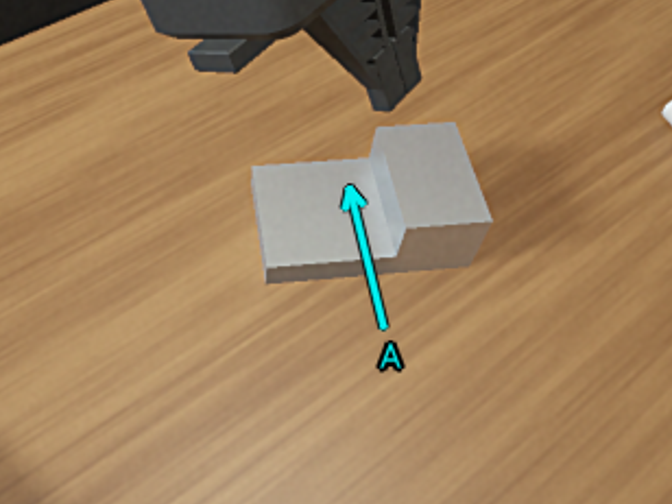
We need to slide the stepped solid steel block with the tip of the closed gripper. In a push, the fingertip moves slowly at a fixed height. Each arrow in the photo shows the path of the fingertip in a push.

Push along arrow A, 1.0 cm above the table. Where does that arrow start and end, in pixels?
From (383, 326) to (349, 188)

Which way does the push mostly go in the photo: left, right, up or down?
up

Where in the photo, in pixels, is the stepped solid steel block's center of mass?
(383, 205)

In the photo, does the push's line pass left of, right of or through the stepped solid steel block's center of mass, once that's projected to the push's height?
Left of it

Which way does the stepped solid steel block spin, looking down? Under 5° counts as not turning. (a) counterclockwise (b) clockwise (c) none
b
